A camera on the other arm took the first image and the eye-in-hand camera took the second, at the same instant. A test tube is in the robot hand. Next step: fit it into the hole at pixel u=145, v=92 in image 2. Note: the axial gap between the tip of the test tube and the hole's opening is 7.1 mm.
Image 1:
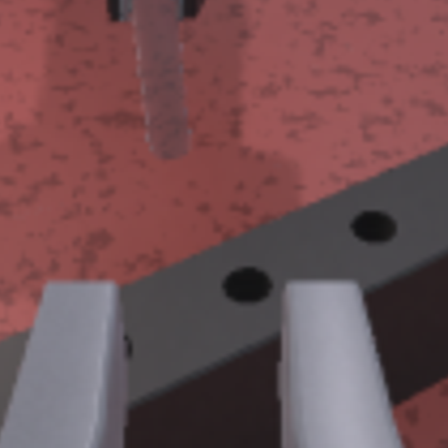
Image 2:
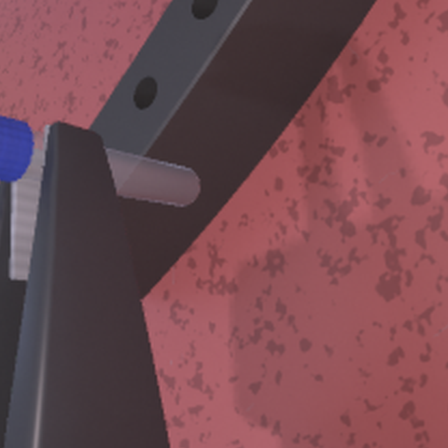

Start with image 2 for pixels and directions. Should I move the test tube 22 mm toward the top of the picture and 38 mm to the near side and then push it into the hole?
No. That move goes the wrong way. Swing the test tube's rear end 2.8° to the far side, pivoting on its tip. Move the test tube 22 mm toward the top of the picture and 38 mm to the far side. Then push it straight in.
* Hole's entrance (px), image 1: (247, 285)
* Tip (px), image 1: (170, 148)
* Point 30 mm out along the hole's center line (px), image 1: (244, 182)
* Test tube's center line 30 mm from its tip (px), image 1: (157, 43)
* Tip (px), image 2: (186, 187)
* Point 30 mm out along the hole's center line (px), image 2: (71, 64)
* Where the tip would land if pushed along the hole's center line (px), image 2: (203, 191)
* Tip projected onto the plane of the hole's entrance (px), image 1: (172, 170)

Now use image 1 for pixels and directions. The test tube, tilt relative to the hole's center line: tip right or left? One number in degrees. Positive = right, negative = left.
+1.3

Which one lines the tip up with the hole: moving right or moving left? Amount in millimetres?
Right, 16 mm

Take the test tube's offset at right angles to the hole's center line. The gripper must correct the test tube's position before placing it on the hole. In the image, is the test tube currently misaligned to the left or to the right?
To the left
